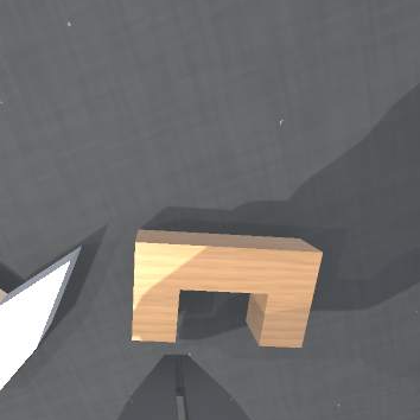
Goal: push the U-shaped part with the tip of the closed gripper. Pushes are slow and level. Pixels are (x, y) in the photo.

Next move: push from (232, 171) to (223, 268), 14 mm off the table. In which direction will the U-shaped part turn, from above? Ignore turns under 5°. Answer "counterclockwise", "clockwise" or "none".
none
